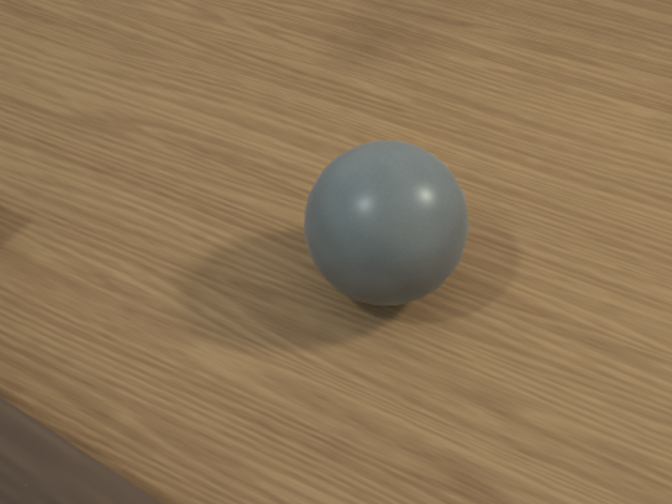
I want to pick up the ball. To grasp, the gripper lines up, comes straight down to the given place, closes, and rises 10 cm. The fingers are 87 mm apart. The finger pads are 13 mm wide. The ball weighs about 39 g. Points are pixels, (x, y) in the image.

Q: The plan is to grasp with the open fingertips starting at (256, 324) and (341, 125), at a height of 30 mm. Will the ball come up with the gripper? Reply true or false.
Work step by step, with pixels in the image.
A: Way in: clear.
The fingers overlap it by 12 mm from their tips.
They meet a corner or a slope.
That's too steep for friction to hold.
Answer: false
